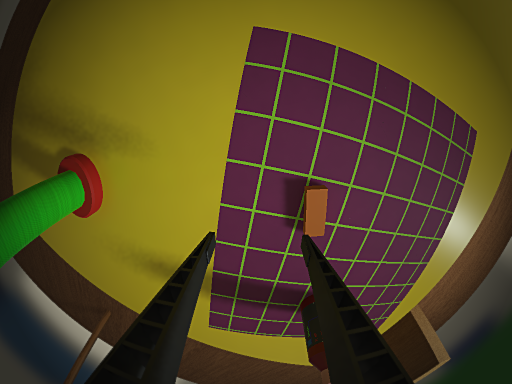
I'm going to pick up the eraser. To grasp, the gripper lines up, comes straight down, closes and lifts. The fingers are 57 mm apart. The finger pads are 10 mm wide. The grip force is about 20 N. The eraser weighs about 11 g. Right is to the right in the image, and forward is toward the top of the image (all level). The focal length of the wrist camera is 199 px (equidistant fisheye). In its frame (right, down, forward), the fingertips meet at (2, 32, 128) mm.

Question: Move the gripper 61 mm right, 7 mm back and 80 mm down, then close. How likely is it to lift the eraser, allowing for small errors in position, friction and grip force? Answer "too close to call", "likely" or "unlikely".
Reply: likely

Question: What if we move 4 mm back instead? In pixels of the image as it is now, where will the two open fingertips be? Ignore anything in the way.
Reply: (216, 243) and (300, 245)

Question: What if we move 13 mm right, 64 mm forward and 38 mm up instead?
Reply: (215, 148) and (364, 155)

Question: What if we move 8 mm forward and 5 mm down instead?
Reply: (216, 224) and (301, 227)
